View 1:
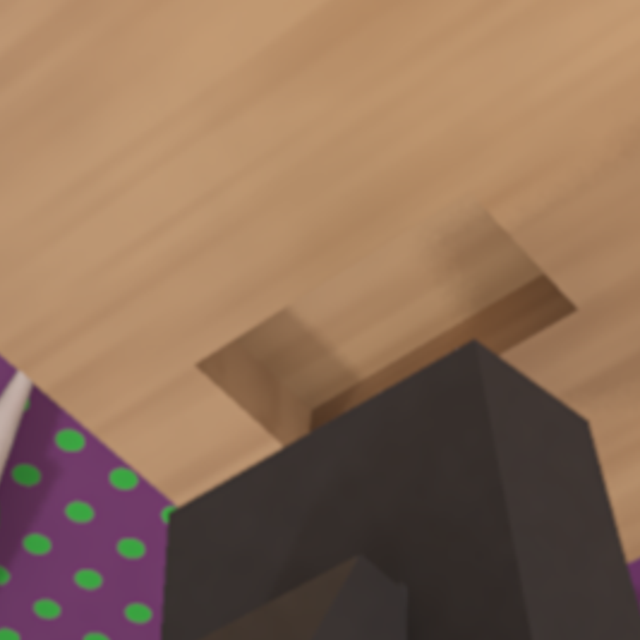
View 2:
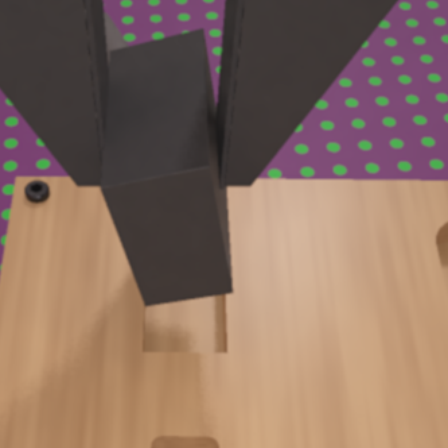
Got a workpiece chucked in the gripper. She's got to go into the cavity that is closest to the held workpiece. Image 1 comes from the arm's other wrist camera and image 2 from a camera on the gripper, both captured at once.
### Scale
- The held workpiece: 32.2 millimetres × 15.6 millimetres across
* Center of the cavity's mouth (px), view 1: [382, 337]
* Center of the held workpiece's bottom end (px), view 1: [375, 465]
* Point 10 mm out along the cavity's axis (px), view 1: [379, 425]
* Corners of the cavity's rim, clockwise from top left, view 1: [193, 364], [469, 191], [579, 309], [305, 466]
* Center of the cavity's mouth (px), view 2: [185, 285]
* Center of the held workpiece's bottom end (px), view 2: [187, 232]
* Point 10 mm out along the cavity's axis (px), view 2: [186, 249]
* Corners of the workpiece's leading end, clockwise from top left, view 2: [147, 180], [225, 165], [233, 293], [145, 307]
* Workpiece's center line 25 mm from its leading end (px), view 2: [155, 105]
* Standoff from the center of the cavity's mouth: 14 mm
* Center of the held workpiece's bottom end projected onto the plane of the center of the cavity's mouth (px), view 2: [185, 284]
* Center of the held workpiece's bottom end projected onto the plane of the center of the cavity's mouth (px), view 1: [380, 339]

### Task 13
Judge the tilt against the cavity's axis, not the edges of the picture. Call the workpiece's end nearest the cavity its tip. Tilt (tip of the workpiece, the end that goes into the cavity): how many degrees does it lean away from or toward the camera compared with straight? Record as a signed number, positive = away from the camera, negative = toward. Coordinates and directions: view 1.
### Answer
-11°

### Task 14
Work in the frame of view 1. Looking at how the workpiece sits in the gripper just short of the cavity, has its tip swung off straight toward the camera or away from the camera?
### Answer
Its tip has swung 11° toward the camera.

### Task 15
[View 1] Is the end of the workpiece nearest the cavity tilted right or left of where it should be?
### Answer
left

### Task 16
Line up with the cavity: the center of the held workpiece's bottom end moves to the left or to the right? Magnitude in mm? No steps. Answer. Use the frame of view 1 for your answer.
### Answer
0 mm

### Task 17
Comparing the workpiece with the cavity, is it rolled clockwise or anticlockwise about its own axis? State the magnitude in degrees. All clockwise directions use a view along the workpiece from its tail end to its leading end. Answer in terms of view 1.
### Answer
Anticlockwise, 1°

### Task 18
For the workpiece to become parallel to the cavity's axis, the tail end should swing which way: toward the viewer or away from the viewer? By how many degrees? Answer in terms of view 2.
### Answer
Toward, 1°

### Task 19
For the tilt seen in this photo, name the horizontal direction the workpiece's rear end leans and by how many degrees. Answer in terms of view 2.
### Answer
Left, 13°

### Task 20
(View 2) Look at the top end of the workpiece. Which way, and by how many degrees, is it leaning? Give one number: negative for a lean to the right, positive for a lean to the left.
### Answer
+13°
